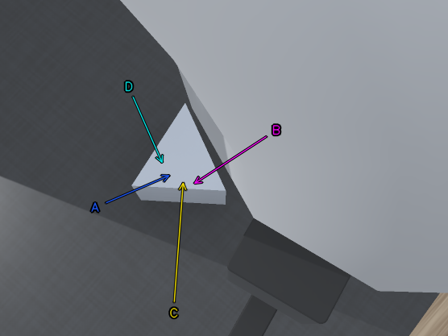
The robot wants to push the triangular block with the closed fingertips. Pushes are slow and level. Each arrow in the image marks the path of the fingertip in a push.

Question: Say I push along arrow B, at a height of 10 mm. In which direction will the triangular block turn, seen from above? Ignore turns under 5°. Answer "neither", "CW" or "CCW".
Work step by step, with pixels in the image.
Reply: The push goes from (266, 136) to (194, 183).
In the image, it goes mostly left.
The center of mass is at (183, 167).
The push's line passes below the center of mass.
Pushing left, below the center of mass, turns it clockwise.
Answer: CW
